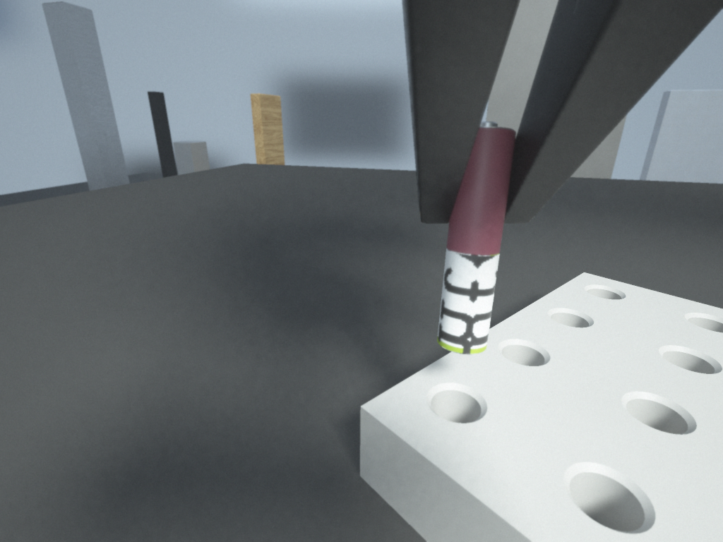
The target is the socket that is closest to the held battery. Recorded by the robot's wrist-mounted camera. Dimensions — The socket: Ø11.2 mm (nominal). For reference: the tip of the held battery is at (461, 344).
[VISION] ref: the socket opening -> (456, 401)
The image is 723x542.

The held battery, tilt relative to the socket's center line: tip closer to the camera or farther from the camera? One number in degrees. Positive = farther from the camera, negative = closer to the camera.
-8
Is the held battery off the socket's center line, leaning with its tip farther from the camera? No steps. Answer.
no
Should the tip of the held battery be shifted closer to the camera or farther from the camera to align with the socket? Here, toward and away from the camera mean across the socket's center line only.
closer
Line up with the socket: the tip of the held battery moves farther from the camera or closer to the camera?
closer
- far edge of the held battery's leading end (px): (462, 336)
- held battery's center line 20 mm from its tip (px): (472, 254)
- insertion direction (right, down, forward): [-0.01, 0.93, 0.38]
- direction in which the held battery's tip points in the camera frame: [-0.04, 0.97, 0.26]
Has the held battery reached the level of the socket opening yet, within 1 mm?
no
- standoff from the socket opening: 13.6 mm
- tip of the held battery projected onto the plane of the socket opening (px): (455, 395)
